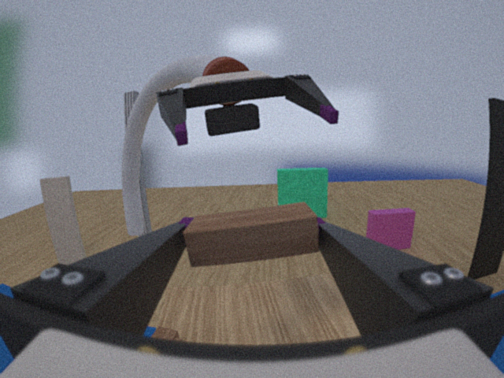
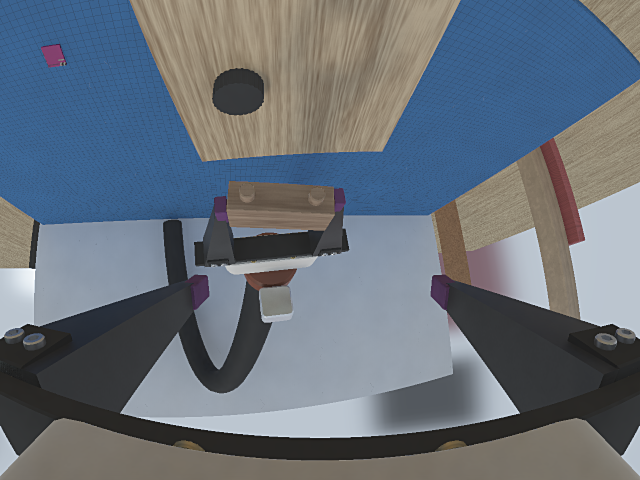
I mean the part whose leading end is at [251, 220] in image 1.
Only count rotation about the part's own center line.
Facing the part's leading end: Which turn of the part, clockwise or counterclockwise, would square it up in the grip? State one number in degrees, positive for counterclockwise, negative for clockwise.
+8

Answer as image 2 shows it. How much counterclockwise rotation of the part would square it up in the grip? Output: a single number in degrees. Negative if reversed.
+8

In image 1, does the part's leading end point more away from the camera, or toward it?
away
